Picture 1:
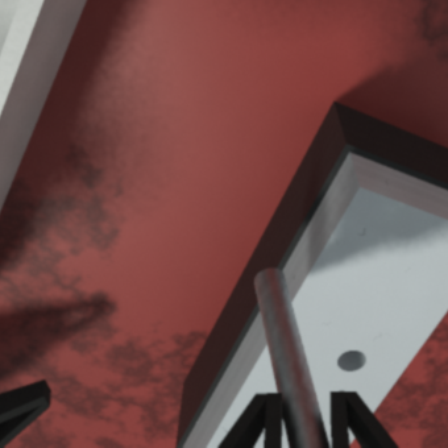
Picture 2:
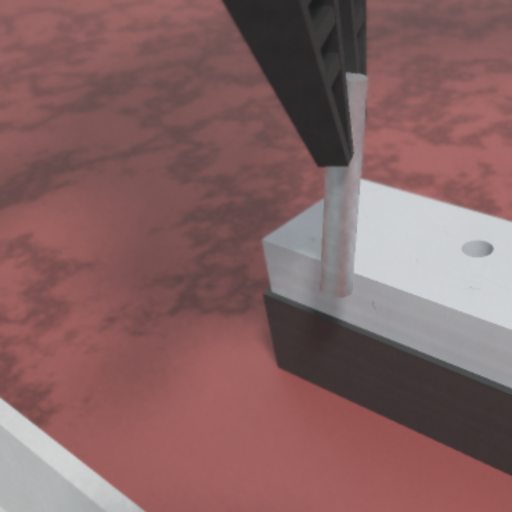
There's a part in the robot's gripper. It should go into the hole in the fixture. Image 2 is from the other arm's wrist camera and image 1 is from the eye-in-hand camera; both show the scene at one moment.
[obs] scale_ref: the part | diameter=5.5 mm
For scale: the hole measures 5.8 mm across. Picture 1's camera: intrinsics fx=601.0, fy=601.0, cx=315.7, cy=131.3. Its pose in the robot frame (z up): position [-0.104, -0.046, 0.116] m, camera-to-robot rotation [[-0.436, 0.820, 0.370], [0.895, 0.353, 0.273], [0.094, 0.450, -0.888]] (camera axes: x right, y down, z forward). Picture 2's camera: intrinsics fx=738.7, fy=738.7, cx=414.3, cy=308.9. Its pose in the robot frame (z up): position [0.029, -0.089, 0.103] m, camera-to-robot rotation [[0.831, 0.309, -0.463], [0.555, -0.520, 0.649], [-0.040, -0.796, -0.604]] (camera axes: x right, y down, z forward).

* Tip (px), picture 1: (269, 279)
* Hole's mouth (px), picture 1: (351, 361)
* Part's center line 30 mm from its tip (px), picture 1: (308, 442)
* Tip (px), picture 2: (336, 289)
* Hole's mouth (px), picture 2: (477, 248)
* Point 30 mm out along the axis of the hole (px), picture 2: (479, 84)
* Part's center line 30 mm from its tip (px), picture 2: (346, 110)
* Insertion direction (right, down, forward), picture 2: [0.04, 0.80, 0.60]
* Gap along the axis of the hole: 1 mm
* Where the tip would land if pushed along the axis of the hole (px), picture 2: (336, 293)
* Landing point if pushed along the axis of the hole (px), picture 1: (269, 276)
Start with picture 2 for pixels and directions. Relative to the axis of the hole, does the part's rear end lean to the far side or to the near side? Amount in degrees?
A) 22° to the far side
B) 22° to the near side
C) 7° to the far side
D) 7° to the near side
C
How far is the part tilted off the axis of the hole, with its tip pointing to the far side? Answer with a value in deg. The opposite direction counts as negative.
-7
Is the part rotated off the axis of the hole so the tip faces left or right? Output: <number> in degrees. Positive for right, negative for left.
-9
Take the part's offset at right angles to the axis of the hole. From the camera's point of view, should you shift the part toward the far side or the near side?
The far side
